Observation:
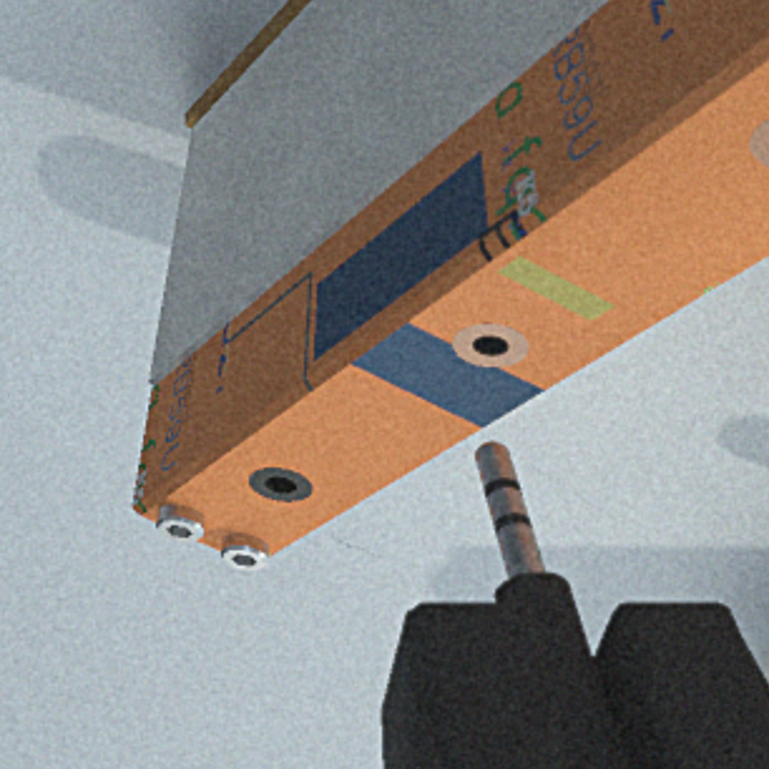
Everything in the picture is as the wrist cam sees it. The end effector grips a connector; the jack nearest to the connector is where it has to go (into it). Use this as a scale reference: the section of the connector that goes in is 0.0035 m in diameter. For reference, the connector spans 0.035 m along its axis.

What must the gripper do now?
Swing the connector's rear end 11.1° left and 3.1° to the far side, pivoting on its tip. Move the connector 1 mm right and 2 mm to the far side. Then push it straight in.
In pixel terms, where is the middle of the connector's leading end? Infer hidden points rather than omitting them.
(490, 448)
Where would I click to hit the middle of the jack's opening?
(490, 345)
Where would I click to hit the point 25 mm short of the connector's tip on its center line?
(572, 730)
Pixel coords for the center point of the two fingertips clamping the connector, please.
(547, 663)
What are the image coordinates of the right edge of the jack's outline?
(509, 346)
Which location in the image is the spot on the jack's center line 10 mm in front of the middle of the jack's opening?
(497, 432)
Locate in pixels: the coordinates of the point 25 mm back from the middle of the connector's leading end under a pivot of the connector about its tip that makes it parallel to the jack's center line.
(512, 737)
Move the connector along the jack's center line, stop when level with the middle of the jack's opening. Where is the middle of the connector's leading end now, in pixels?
(481, 336)
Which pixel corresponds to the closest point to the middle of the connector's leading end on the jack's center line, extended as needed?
(499, 457)
